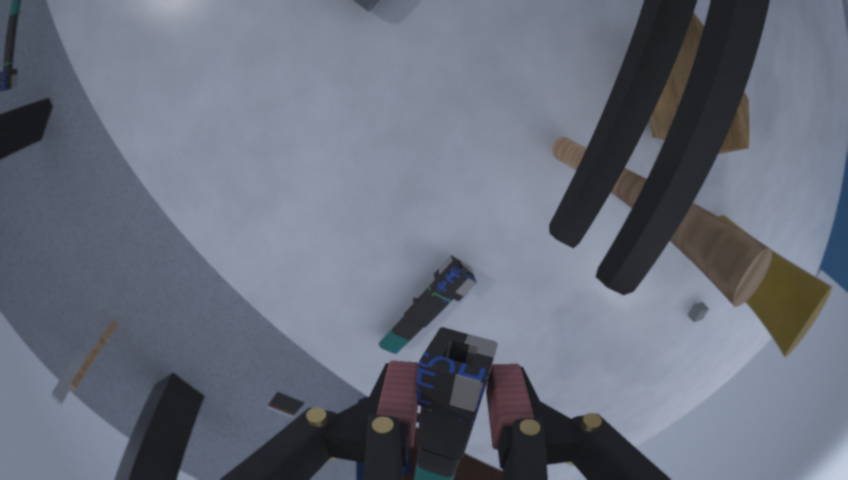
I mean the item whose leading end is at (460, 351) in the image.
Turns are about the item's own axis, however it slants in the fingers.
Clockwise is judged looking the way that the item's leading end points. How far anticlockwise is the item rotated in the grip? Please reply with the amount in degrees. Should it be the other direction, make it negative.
18
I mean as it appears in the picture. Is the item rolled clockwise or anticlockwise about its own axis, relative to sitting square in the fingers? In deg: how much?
clockwise, 18 deg
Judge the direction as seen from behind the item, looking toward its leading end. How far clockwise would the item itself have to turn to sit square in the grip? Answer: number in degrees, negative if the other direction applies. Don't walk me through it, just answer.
18
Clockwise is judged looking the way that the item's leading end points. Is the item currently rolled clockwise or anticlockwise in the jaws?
anticlockwise
